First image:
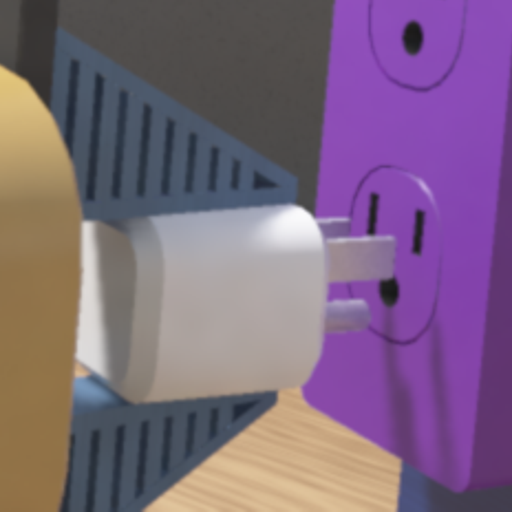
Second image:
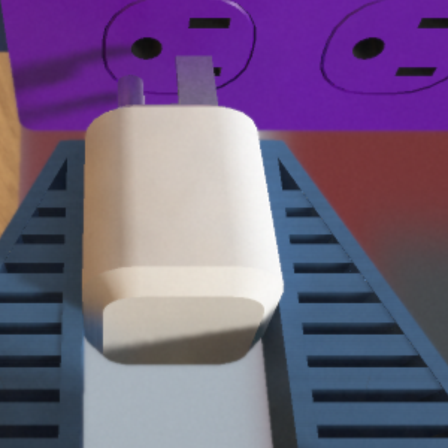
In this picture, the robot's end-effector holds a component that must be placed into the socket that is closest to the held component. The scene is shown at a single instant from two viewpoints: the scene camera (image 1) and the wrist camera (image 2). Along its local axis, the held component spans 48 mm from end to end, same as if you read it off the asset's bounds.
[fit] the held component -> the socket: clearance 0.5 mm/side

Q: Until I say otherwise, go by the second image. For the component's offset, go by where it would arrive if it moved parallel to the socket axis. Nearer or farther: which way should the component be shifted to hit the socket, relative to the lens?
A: Nearer

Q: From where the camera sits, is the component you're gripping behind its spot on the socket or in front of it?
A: Behind

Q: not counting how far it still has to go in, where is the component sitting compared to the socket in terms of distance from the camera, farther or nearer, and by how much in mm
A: farther, 1.9 mm

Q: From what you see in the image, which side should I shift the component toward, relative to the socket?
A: The right

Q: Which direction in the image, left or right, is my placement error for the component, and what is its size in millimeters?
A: Left, 3.5 mm
